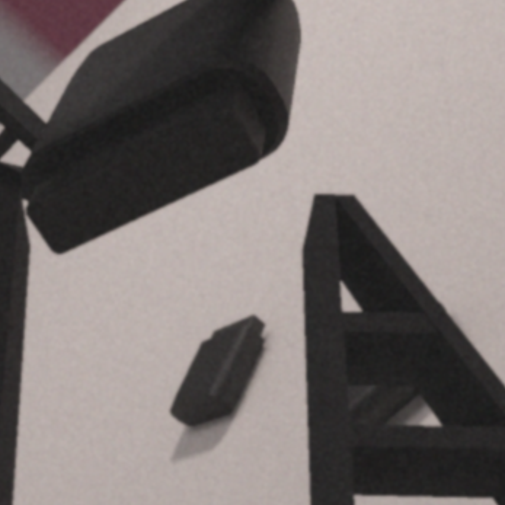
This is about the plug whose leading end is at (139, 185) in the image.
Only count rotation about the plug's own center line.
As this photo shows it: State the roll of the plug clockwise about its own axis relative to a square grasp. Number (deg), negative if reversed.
15.2
